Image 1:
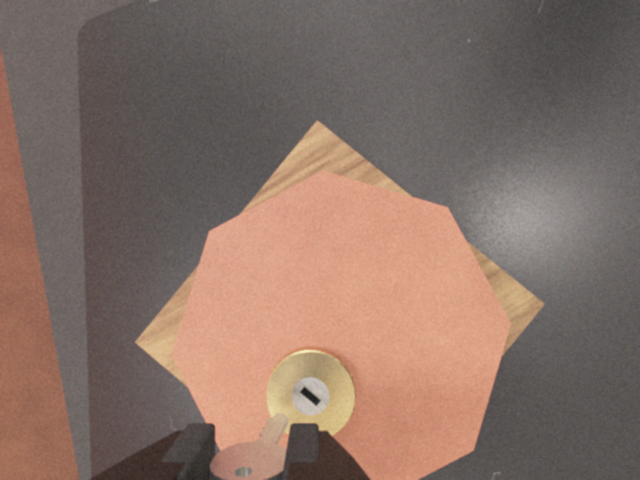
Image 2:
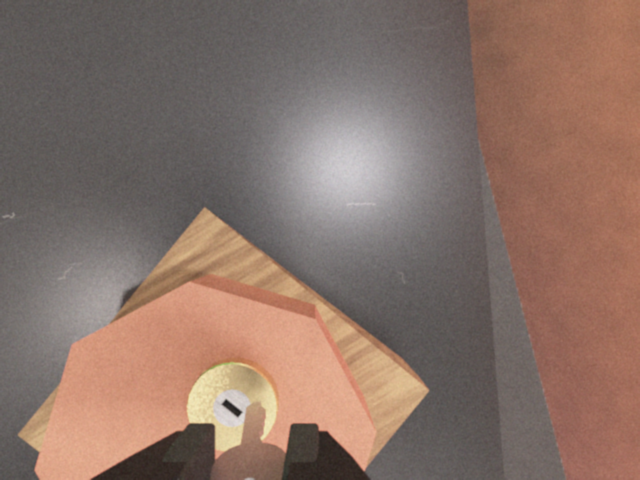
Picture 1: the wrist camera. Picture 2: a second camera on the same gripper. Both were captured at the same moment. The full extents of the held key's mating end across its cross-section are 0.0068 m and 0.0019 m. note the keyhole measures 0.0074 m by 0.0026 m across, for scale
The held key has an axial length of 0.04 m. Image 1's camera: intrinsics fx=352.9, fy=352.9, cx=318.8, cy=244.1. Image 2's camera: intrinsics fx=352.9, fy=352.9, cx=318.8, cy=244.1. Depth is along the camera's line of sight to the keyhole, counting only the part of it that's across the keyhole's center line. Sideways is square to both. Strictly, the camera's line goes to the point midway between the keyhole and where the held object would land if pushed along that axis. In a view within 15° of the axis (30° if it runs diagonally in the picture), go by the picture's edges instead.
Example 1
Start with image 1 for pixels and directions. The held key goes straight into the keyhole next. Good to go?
No. Swing the held key's rear end 6 degrees right and 3 degrees to the far side, pivoting on its tip. Twist it 39 degrees clockwise, as seen from its rear end. Shift the held key 8.6 mm right and 6.0 mm to the near side. Then guide it straight in.
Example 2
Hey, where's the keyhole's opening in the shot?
(310, 396)
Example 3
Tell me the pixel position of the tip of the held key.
(279, 416)
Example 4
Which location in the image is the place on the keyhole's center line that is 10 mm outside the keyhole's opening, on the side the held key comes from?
(308, 409)
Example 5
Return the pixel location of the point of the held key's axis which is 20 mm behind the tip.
(262, 445)
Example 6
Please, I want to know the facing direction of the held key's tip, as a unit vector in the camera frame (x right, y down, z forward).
[0.12, 0.09, 0.99]
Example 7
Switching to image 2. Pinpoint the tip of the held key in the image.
(257, 404)
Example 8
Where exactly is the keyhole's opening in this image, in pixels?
(232, 408)
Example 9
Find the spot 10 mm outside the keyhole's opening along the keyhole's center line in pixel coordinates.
(224, 423)
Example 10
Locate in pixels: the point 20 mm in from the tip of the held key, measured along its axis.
(253, 444)
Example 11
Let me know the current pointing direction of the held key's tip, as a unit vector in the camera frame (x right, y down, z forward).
[-0.12, -0.09, 0.99]
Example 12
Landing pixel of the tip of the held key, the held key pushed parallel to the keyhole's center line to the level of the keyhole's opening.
(260, 396)
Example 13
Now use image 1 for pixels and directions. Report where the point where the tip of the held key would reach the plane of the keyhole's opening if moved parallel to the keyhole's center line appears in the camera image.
(282, 408)
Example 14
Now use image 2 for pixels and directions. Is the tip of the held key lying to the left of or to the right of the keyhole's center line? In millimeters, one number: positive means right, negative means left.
7.5
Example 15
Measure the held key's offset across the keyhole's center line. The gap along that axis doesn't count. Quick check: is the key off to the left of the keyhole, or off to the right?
It's off to the right.
